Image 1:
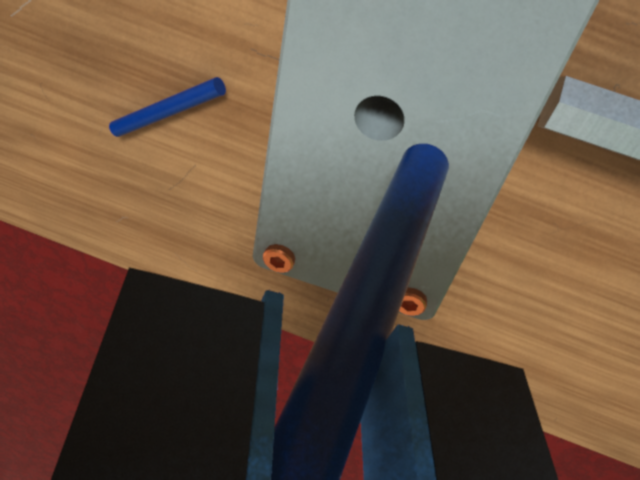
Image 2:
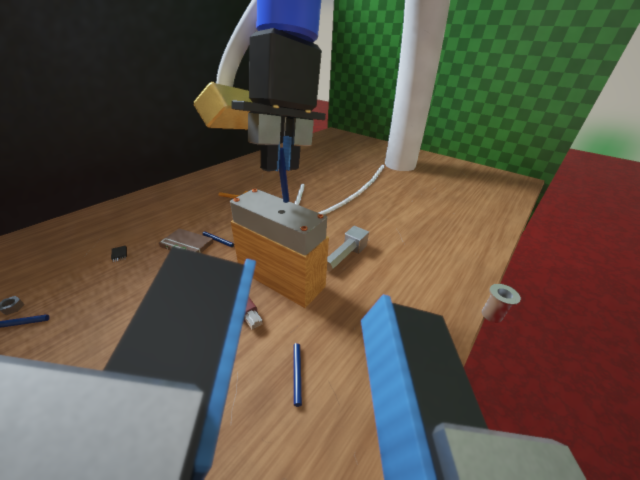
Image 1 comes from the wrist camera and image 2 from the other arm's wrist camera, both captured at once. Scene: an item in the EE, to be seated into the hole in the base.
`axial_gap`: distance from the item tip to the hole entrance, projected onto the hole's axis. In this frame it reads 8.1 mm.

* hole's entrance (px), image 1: (379, 118)
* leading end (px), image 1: (425, 164)
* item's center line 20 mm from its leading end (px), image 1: (386, 258)
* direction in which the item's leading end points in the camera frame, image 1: [0.34, -0.61, 0.72]
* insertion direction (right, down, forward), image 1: [0.26, -0.65, 0.71]
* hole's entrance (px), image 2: (281, 211)
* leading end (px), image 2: (286, 201)
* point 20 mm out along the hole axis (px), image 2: (280, 193)
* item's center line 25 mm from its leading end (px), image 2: (283, 177)
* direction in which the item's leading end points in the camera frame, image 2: [0.04, 0.76, 0.65]
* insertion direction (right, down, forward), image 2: [-0.02, 0.80, 0.60]
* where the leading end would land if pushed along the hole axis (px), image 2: (286, 208)
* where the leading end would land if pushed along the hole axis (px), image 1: (432, 132)
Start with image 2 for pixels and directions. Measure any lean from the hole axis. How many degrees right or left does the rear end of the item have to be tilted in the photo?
4° right.
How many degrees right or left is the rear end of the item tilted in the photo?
4° left.
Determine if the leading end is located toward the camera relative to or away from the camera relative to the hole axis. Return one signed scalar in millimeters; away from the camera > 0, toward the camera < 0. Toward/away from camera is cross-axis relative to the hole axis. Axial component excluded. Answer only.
6.3
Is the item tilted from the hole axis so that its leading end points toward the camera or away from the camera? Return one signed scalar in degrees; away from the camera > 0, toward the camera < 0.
3
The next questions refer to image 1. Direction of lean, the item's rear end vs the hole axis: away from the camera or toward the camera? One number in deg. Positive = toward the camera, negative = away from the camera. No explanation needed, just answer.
1
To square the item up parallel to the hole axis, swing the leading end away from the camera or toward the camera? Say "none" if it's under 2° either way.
none
